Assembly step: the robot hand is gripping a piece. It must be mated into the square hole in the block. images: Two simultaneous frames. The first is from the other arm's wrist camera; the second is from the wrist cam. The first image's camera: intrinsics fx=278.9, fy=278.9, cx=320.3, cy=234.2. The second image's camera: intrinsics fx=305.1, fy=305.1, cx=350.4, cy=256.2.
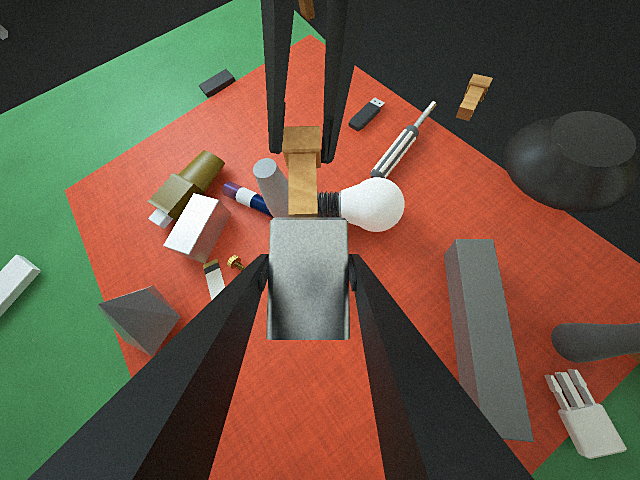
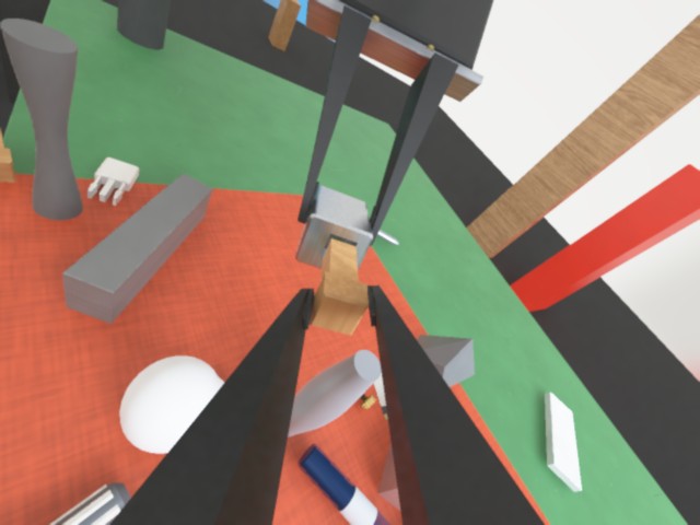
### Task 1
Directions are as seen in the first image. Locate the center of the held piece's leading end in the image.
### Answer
(303, 218)
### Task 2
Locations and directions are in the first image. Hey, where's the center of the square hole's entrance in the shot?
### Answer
(304, 223)
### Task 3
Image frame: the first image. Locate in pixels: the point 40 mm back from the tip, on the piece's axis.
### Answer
(302, 144)
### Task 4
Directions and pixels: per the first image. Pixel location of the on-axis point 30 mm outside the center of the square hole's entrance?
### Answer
(304, 164)
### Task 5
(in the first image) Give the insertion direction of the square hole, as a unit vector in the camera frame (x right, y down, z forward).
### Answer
[0.00, 0.99, -0.17]
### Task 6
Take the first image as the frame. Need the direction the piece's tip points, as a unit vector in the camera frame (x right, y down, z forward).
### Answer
[0.03, 0.97, -0.25]
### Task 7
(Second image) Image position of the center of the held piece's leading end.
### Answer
(339, 252)
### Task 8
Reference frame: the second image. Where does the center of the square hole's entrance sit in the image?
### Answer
(338, 250)
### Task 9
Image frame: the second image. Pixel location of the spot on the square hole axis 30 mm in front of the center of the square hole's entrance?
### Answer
(338, 283)
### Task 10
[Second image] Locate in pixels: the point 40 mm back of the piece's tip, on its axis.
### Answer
(338, 308)
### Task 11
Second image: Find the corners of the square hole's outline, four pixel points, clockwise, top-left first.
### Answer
(330, 233), (357, 243), (346, 265), (321, 257)
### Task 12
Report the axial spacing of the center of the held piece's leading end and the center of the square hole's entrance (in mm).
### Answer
3 mm
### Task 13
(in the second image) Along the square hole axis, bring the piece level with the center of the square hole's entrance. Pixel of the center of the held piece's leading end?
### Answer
(339, 250)
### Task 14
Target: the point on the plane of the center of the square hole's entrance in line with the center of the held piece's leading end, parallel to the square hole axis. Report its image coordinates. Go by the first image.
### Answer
(303, 223)
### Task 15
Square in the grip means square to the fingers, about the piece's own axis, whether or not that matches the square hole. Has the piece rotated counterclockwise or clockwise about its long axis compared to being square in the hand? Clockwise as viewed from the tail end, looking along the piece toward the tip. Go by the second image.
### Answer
Clockwise
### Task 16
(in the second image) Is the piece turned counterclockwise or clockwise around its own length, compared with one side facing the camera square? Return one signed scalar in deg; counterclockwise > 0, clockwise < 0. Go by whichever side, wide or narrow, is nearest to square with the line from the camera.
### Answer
-20
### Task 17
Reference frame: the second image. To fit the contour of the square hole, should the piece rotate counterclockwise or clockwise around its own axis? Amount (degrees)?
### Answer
0°
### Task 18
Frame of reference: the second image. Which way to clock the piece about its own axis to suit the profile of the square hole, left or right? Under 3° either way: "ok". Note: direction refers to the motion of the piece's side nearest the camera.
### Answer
ok
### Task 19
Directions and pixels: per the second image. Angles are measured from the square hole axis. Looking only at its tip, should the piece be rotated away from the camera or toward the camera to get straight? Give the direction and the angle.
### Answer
Away from the camera, 5°
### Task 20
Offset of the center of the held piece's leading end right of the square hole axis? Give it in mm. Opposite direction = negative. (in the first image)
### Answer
0
